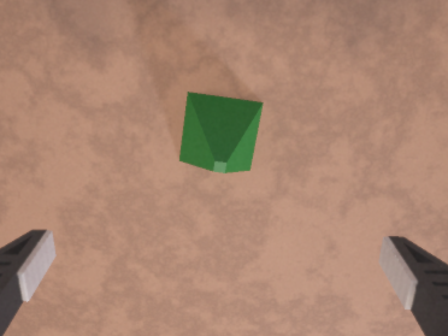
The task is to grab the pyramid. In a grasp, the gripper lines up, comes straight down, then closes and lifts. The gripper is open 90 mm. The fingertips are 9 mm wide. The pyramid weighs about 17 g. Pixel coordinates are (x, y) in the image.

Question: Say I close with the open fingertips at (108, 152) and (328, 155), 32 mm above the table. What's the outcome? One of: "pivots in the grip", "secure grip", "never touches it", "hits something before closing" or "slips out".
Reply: secure grip
